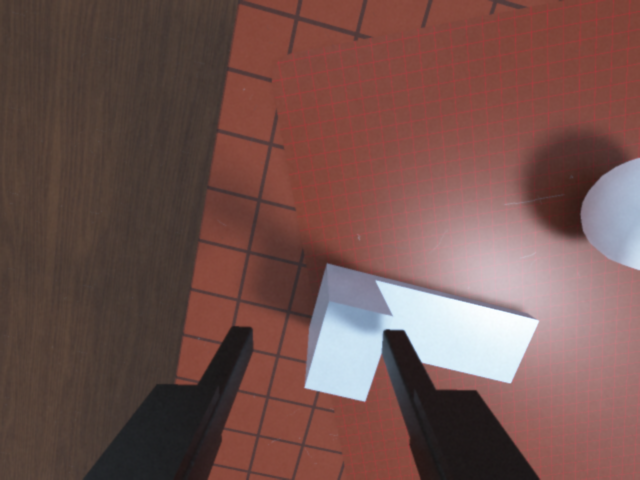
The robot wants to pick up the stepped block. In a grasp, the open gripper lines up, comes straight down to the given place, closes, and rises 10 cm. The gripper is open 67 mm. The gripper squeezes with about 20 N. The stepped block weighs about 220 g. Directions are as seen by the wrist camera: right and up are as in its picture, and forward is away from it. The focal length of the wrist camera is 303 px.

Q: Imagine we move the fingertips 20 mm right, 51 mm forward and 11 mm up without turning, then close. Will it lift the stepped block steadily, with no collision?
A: Yes

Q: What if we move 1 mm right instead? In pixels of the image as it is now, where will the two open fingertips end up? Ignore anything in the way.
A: (255, 339) and (384, 342)

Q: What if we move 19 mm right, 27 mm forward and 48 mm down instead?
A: (295, 404) and (404, 406)
